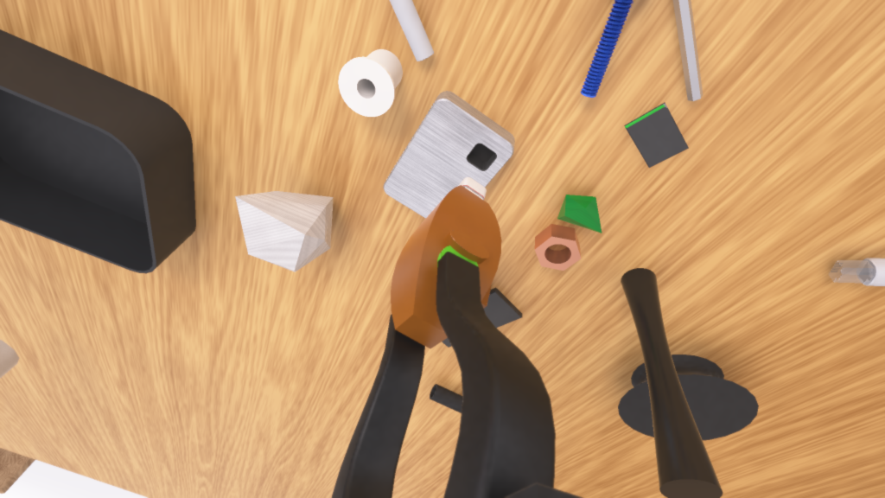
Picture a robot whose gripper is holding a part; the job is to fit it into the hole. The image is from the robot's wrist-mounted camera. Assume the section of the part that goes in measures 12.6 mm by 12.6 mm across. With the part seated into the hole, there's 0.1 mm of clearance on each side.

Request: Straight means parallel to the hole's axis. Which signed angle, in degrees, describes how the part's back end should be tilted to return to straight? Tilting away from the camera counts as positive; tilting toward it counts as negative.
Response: -7°
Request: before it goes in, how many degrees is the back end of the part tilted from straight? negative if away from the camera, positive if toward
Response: -7°
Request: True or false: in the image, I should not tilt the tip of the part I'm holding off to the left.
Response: False
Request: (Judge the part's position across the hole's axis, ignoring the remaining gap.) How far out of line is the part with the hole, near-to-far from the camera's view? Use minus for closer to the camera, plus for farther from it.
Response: -2 mm
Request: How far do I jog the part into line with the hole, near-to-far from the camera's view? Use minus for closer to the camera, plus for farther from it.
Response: +2 mm
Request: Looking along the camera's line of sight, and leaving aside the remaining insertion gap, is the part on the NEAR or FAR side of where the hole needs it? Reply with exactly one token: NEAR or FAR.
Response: NEAR
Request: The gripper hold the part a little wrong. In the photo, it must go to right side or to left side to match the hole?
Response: Right side
